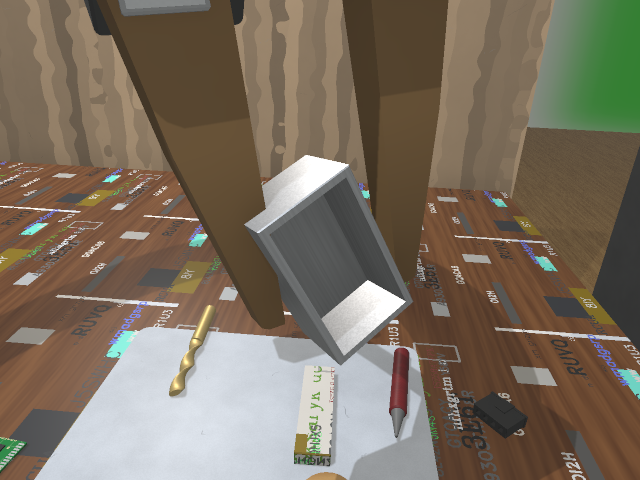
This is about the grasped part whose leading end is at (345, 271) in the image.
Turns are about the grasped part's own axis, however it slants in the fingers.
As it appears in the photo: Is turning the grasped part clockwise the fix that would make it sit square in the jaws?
yes

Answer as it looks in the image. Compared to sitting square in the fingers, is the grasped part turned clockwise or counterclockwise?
counterclockwise

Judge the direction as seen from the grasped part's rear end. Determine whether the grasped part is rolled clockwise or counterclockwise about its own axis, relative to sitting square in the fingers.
clockwise

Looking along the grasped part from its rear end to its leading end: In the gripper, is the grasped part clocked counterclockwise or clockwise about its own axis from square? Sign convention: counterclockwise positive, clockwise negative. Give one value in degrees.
-21.9

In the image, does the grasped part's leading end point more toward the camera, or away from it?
toward
